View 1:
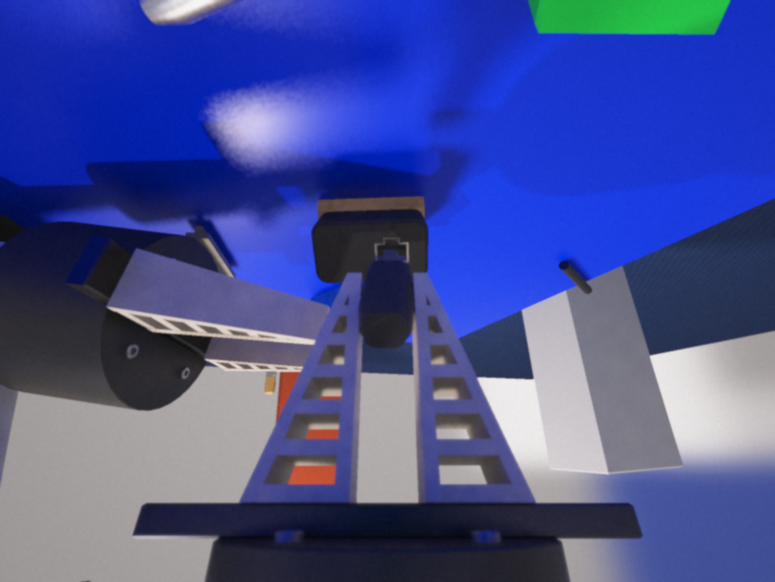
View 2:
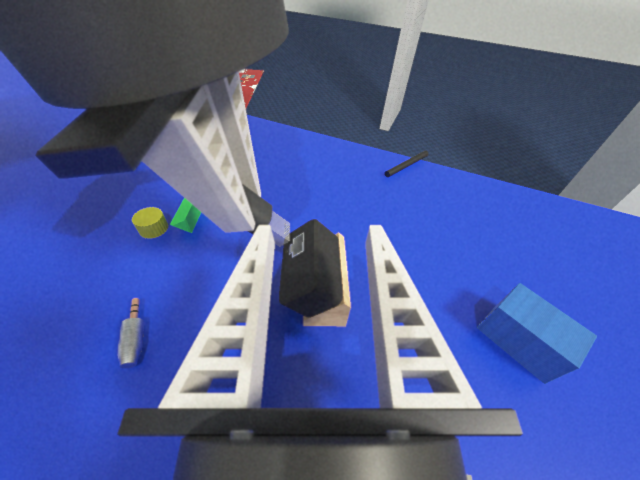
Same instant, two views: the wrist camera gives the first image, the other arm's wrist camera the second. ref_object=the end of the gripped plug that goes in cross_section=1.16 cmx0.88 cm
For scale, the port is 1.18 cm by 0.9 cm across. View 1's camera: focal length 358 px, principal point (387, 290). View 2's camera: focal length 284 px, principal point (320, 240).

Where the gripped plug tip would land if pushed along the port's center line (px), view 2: (299, 244)
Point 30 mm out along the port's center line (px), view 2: (253, 213)
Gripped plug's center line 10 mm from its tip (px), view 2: (270, 225)

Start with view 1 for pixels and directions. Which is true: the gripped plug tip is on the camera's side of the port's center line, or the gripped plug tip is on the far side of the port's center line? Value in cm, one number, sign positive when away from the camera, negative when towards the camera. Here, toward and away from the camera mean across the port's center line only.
0.08

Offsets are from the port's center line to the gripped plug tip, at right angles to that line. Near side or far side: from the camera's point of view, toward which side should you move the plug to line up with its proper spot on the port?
Near side
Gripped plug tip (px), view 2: (285, 235)
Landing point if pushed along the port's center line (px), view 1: (390, 254)

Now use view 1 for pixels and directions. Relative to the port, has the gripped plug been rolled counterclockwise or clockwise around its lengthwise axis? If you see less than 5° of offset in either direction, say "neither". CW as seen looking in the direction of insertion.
neither

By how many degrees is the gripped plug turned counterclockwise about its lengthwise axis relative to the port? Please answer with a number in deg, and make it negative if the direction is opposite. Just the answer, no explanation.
-1.9
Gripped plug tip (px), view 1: (390, 263)

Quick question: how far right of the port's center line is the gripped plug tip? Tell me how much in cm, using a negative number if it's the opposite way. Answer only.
-0.06
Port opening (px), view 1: (391, 253)
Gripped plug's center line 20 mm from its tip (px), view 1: (388, 285)
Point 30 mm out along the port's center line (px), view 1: (393, 282)

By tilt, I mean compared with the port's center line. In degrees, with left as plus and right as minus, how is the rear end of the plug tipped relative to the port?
+2.8°

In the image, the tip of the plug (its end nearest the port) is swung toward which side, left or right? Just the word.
right
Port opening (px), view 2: (298, 244)

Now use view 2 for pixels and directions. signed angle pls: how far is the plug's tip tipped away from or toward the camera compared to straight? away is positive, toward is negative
+2.4°

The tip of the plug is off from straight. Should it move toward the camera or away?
toward

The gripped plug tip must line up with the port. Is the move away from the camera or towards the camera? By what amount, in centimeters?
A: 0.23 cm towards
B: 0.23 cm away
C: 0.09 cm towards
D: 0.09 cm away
D

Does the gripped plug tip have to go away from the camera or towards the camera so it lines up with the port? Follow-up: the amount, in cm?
0.09 cm away
